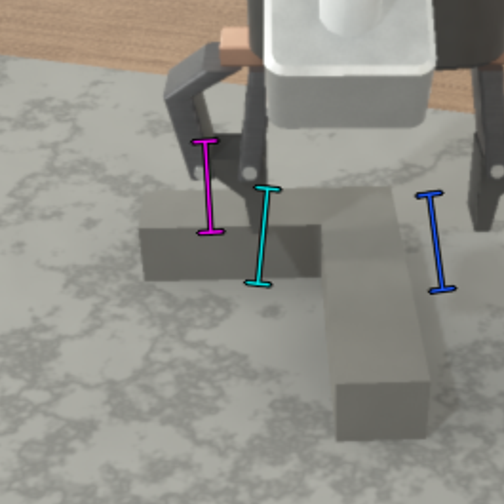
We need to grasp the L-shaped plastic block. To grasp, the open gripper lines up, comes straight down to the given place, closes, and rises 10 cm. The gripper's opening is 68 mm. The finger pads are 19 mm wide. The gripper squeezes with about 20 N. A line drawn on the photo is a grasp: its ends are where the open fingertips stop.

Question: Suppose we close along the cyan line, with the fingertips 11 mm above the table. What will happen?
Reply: It's held firmly, and lifts cleanly.
